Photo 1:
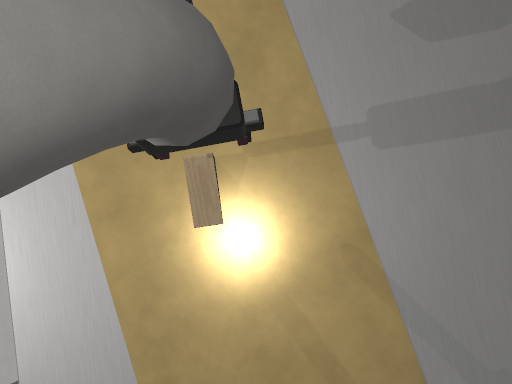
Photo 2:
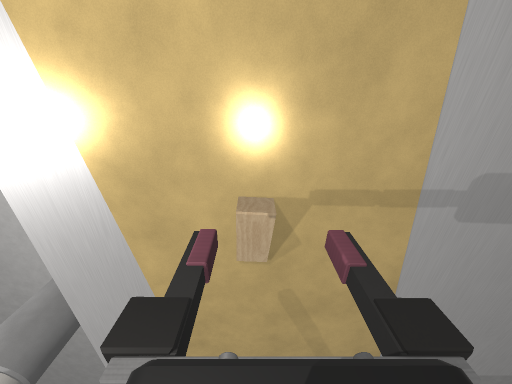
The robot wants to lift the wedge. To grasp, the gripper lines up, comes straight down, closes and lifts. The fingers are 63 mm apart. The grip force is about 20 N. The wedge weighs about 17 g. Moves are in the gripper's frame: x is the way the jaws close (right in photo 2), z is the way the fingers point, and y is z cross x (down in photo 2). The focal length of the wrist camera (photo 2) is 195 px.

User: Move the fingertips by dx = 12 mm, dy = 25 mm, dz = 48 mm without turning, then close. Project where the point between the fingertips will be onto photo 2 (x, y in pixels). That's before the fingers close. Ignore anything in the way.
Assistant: (279, 226)

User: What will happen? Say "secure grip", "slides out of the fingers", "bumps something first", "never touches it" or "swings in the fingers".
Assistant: bumps something first

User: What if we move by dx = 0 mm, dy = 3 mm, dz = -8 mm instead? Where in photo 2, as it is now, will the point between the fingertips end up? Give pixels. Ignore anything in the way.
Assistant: (272, 252)

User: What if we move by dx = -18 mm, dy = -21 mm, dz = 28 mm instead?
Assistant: (243, 186)
